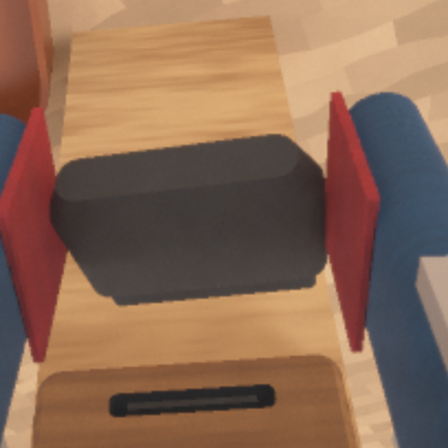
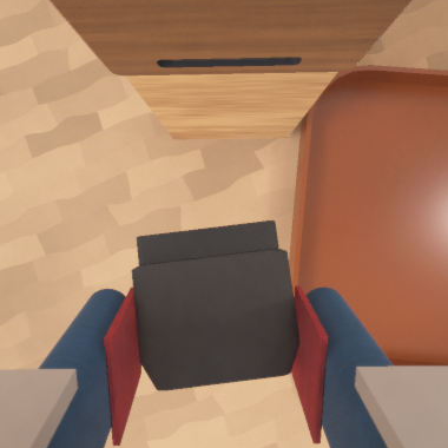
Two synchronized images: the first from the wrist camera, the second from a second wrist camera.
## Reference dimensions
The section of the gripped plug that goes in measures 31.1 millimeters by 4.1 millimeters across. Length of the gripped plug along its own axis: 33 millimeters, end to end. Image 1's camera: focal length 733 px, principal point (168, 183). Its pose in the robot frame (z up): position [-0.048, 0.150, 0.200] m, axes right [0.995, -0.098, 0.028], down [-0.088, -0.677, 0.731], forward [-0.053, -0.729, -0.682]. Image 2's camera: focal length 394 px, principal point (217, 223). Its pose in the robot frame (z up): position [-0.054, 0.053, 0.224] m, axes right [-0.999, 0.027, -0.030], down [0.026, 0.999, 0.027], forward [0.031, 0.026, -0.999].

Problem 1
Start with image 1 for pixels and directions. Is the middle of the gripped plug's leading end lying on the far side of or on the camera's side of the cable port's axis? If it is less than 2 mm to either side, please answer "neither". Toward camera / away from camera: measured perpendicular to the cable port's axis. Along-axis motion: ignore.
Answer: neither
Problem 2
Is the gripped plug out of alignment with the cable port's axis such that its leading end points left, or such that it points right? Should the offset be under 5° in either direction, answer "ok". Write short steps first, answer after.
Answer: Leading end at (213, 285)
30 mm back along its center line: (177, 179)
If it were straight, that would be at (204, 145)
The difference has a component of 29.9 px left
At about 8.24 px/mm, that's 29.9 / 8.24 = 3.6 mm
Its tail end leans asin(3.6 / 30) = 7° that way, so its leading end points right
Final answer: Right
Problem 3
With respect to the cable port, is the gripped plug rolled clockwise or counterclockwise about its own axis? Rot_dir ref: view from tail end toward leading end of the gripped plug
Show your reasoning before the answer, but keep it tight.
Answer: Across its leading end, its midline runs from (114, 295) to (315, 275)
Matched to the cable port, that would run from (114, 298) to (315, 272)
So it's rolled about 2° clockwise
Final answer: Clockwise
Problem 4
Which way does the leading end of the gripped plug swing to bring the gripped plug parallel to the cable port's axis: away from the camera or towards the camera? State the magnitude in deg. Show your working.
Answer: If it were straight, the gripped plug would be seen about 35° from end-on
It's seen about 26° from end-on
Its tail end leans 35 - 26 = 9° towards the camera, so its leading end points away from the camera
Final answer: Towards, 9°
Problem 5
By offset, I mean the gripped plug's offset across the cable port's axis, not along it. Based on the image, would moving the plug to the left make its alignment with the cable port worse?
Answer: No
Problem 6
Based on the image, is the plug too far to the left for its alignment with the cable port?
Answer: No
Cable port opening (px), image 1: (191, 400)
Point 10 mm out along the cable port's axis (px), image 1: (188, 374)
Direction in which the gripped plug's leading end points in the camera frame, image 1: [0.19, 0.54, 0.82]
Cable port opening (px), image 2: (228, 62)
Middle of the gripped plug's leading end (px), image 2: (205, 229)
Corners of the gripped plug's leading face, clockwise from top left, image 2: (135, 236), (275, 219), (273, 222), (138, 238)
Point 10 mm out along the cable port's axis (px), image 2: (229, 108)
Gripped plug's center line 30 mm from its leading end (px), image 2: (222, 367)
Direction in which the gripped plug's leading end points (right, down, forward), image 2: [-0.12, -0.98, 0.14]
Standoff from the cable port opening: 36.9 mm
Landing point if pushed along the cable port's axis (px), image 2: (204, 63)
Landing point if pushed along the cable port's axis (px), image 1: (220, 397)
